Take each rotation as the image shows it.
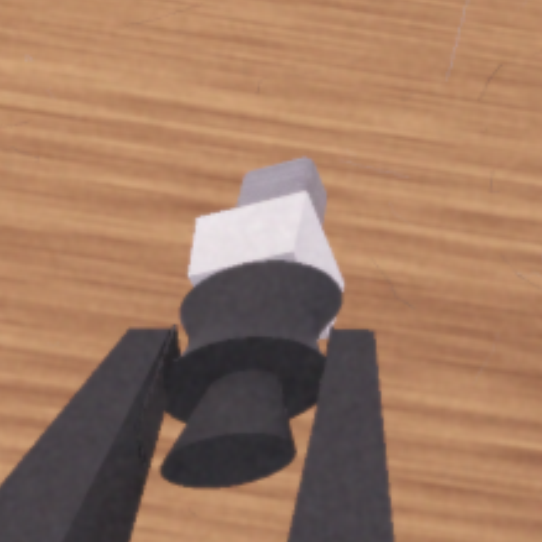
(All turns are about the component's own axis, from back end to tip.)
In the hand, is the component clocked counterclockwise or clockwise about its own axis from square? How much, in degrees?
counterclockwise, 16.0°
